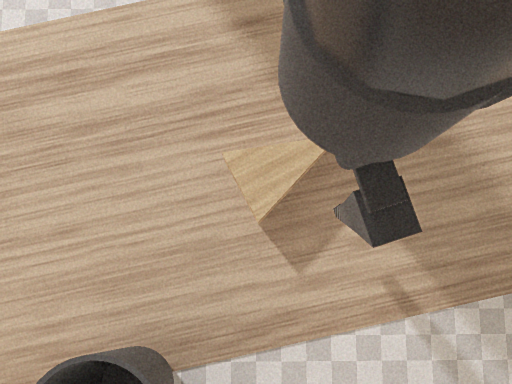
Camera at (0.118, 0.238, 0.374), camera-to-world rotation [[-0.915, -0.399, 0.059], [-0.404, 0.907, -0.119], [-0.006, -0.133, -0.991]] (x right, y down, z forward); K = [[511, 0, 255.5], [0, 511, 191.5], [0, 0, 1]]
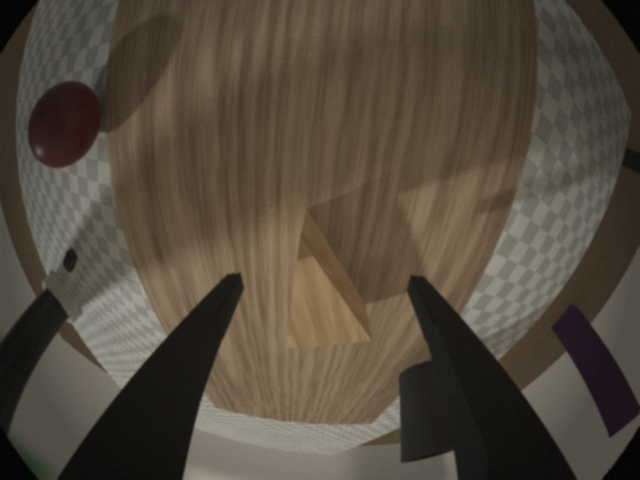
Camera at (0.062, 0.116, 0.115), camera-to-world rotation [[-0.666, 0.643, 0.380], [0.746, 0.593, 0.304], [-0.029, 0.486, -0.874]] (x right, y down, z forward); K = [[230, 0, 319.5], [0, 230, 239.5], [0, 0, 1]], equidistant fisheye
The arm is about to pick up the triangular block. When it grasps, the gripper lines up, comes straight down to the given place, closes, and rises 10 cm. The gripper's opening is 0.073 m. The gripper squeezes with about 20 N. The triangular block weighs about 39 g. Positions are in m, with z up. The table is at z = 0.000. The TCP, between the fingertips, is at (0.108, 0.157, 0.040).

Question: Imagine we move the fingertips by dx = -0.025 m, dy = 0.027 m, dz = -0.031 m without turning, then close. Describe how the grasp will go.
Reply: A finger hits the triangular block on the way in.
